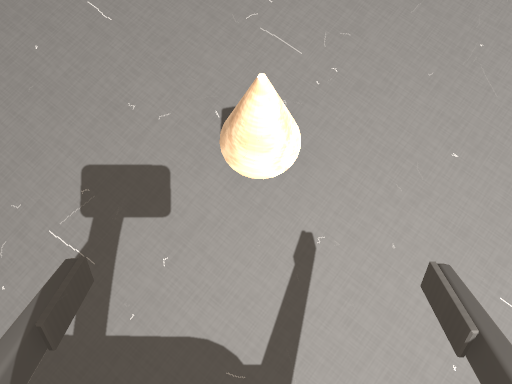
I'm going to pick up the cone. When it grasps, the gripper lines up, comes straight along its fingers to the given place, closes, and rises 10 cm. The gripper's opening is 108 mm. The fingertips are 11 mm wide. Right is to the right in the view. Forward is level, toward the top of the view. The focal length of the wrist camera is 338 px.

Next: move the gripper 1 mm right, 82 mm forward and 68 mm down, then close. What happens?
It's held firmly, and lifts cleanly.

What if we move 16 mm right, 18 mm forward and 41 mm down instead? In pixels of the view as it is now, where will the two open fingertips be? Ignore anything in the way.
[173, 227] and [411, 230]

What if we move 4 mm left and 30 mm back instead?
[68, 368] and [422, 375]

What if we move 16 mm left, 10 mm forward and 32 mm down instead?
[90, 243] and [346, 247]

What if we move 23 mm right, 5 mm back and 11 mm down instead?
[168, 283] and [476, 288]

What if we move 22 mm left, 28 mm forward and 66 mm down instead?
[114, 215] and [316, 217]

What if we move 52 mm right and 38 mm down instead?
[252, 268] and [501, 272]
